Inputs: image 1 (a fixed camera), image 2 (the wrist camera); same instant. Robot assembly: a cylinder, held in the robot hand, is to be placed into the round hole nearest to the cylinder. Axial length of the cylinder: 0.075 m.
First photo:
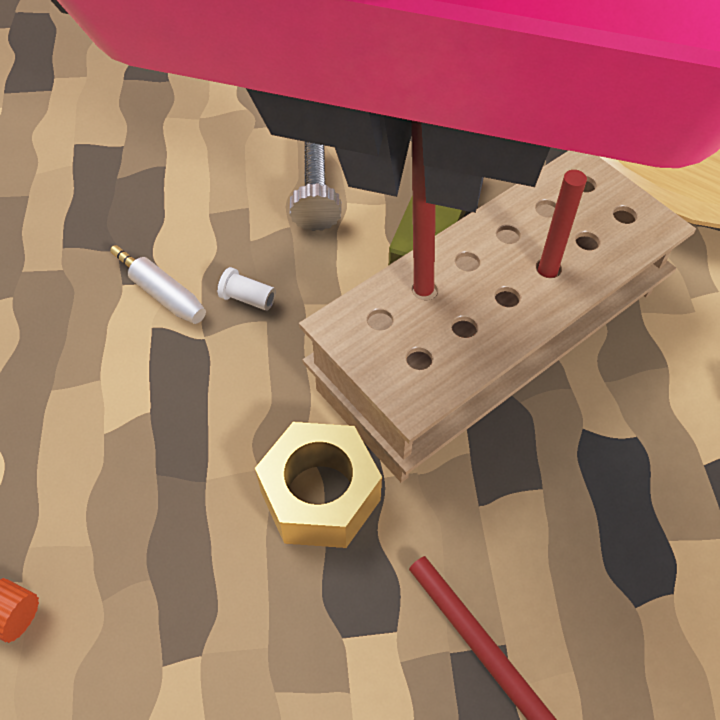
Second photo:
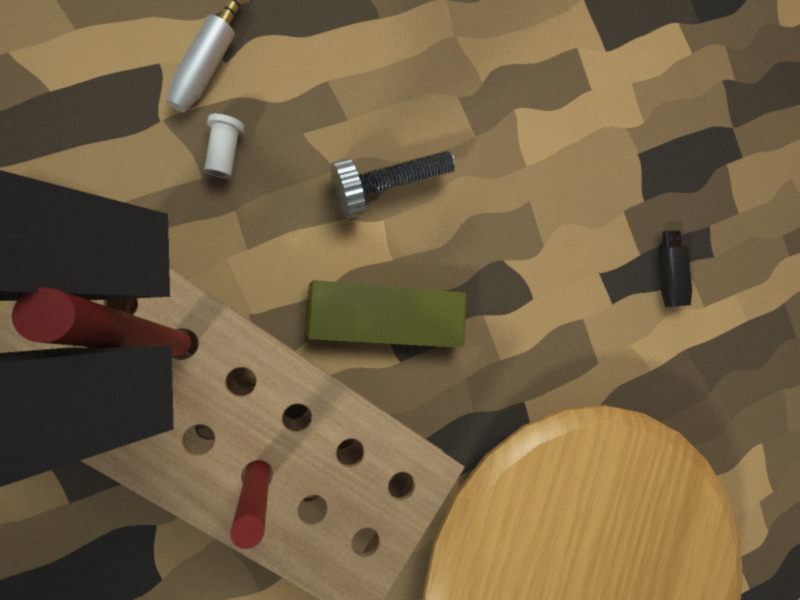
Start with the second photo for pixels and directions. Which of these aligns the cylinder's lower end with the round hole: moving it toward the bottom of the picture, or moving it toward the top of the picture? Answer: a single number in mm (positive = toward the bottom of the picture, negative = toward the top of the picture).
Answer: 0.3
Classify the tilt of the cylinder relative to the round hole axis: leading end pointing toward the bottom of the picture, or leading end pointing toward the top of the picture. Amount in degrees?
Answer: Down, 4 degrees
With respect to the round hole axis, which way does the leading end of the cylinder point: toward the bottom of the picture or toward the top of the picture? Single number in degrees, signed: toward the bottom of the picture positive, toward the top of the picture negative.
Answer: 4
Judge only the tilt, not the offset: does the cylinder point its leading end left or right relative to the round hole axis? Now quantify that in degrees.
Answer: 0 degrees
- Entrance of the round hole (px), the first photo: (425, 289)
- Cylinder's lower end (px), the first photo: (423, 288)
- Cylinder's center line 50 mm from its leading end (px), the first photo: (424, 166)
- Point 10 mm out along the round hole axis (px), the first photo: (427, 268)
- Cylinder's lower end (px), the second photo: (178, 343)
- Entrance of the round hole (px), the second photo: (182, 343)
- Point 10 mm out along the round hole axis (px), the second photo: (174, 344)
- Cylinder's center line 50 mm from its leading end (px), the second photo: (115, 329)
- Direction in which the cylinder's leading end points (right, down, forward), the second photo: [-0.24, 0.11, 0.96]
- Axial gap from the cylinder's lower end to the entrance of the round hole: 1.4 mm
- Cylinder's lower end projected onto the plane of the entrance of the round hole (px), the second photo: (179, 342)
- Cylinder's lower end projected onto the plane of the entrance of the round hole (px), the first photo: (423, 291)
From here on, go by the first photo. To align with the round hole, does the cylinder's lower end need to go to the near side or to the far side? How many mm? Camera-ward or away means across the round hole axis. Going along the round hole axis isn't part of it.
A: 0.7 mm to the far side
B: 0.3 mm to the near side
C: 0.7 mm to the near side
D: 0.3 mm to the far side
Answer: A
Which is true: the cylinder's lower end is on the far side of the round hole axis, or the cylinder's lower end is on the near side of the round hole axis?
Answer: Near side
